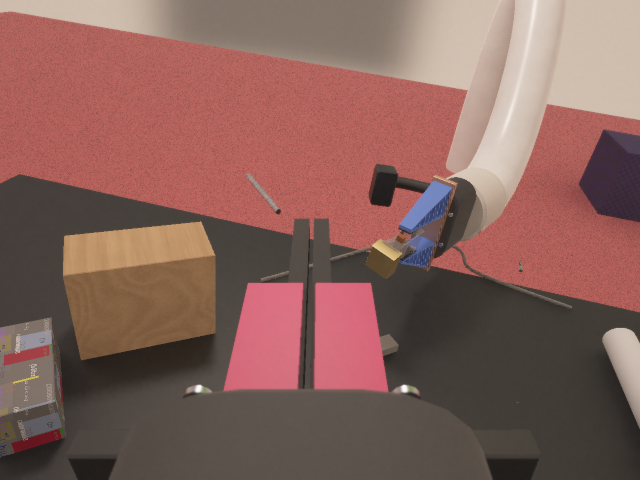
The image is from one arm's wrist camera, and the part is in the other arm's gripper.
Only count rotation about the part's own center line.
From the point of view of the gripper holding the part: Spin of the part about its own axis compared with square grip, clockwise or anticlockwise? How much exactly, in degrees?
9° anticlockwise
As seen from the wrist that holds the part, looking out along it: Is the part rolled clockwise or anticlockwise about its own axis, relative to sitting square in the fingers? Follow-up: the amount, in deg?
9° anticlockwise
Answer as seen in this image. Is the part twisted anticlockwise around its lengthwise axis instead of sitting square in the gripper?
no
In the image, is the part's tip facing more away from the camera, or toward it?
toward
